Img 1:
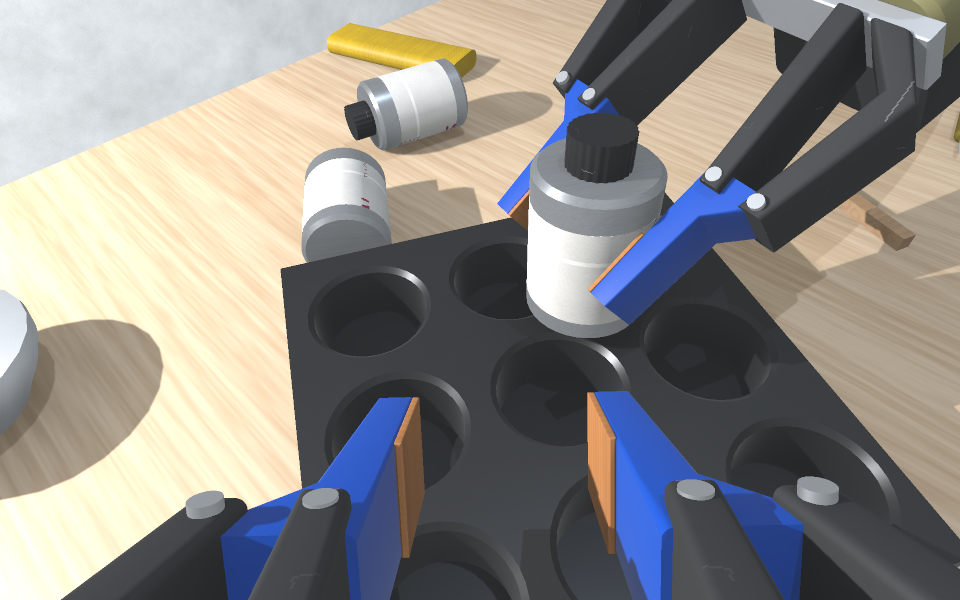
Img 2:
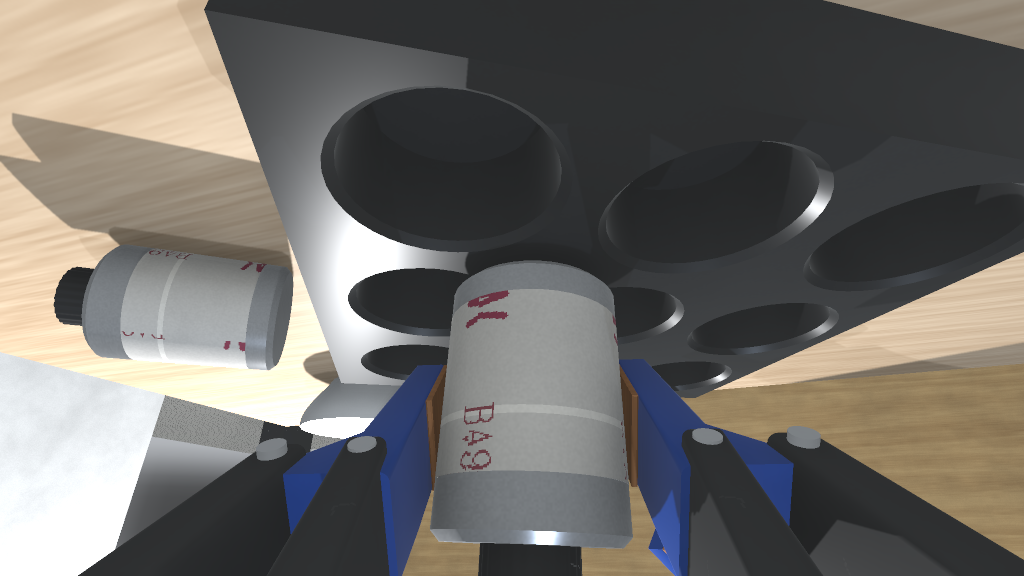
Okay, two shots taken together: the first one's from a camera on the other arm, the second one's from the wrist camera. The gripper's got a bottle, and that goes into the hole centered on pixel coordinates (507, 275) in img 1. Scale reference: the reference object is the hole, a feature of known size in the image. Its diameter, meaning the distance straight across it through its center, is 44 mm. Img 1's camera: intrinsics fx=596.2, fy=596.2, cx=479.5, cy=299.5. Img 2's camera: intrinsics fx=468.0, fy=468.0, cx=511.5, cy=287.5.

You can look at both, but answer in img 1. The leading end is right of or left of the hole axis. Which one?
Right

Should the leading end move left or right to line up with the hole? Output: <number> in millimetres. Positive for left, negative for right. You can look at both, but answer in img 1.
+29.6

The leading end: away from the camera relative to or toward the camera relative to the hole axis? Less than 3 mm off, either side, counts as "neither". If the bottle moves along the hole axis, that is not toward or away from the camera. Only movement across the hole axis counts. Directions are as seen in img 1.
Toward

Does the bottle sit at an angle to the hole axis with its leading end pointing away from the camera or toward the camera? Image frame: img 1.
Toward

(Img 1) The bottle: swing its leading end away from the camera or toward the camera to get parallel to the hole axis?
Away

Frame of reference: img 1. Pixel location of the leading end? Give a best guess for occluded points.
[582, 300]

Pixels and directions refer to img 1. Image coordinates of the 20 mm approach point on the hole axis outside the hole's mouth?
[507, 238]

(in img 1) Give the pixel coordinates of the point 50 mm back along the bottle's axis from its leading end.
[595, 187]

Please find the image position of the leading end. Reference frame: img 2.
[533, 298]

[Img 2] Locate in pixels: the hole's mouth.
[431, 307]

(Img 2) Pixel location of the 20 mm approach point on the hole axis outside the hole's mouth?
[426, 371]

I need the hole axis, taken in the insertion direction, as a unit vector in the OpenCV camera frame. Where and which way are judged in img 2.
[-0.02, -0.89, 0.46]

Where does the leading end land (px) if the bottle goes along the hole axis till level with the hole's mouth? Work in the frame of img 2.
[532, 283]

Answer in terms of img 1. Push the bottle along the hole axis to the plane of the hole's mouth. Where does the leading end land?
[581, 308]
